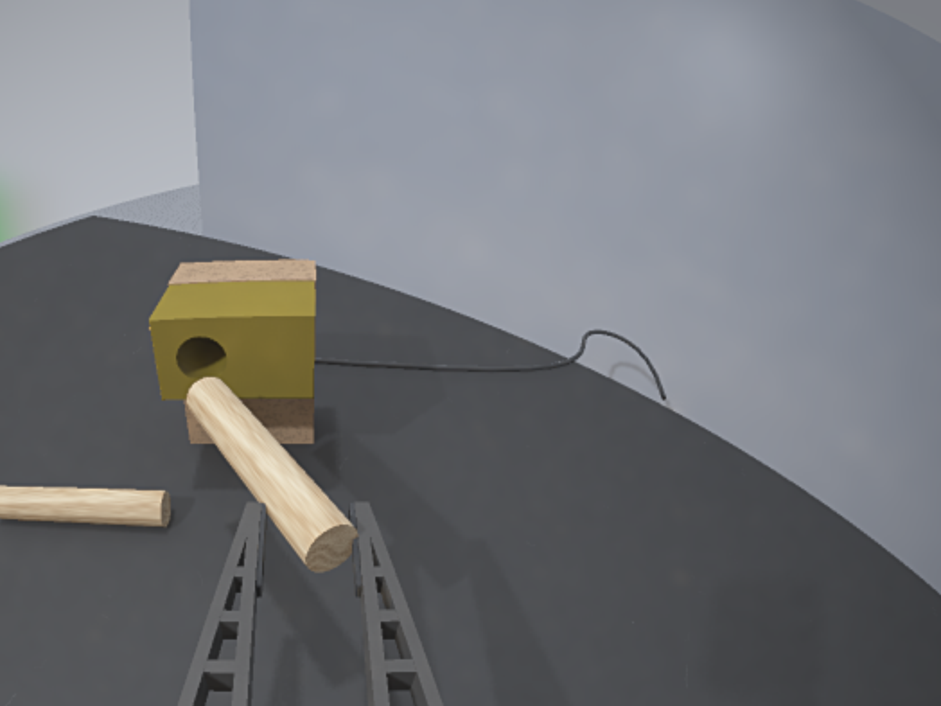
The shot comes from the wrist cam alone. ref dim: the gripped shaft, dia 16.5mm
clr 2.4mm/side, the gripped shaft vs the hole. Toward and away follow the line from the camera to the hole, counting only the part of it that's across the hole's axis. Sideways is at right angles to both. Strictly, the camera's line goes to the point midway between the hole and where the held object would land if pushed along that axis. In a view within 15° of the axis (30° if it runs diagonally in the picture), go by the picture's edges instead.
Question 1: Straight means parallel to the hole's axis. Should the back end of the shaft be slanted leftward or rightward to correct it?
It should be slanted leftward.
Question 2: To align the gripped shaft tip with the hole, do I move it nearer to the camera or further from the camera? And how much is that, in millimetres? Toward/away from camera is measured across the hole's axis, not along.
nearer, 3.6 mm
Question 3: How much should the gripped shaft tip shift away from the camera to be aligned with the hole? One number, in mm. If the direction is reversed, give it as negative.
-3.6
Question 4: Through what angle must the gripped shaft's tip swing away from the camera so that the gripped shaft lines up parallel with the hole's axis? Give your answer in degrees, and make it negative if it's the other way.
-13
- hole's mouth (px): (201, 359)
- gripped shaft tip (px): (206, 396)
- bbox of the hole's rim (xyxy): [176, 336, 227, 381]
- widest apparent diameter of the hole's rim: 51 px
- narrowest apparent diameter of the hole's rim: 44 px
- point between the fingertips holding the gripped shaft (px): (307, 508)
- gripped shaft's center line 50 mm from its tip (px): (263, 465)
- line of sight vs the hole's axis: 30°
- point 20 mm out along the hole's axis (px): (193, 384)
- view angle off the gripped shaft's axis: 34°
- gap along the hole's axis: 20.2 mm
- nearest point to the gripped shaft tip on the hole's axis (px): (193, 384)
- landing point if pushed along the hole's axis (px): (214, 370)
